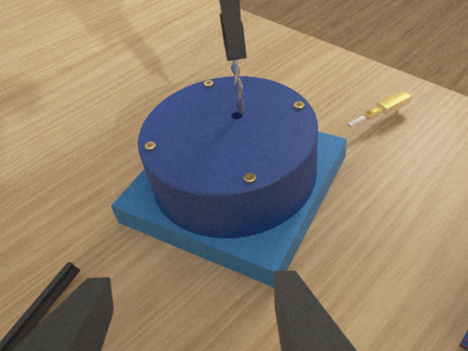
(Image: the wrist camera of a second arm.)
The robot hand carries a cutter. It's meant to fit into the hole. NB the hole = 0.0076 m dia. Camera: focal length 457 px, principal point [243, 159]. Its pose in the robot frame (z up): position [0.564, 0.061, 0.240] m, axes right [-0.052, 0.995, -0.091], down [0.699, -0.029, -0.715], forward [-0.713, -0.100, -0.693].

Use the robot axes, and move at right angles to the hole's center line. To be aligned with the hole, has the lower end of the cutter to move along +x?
Yes
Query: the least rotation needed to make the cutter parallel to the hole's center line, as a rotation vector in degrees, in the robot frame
[-1, 0, 0]
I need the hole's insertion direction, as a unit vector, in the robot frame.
[0.00, 0.00, -1.00]
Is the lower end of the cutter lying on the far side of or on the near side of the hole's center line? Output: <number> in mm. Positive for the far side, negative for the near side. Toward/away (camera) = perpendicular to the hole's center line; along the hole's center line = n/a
2.7
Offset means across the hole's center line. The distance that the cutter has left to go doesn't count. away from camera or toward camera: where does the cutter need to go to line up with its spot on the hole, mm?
toward camera, 2.7 mm
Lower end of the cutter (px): [241, 111]
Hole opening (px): [236, 115]
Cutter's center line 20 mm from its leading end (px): [237, 86]
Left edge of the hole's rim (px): [231, 116]
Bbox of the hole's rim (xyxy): [231, 111, 242, 119]
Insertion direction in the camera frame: [0.09, 0.71, 0.69]
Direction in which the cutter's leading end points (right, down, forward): [0.10, 0.71, 0.70]
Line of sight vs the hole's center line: 52°
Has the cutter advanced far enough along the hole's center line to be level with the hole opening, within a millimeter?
Yes
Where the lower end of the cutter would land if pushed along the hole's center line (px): [241, 112]
